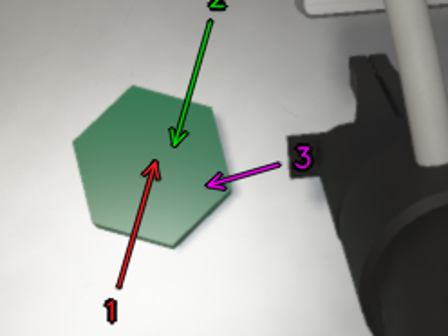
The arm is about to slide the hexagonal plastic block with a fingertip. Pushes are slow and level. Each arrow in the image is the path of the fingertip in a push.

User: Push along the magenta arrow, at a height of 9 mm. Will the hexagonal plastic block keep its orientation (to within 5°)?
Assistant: No
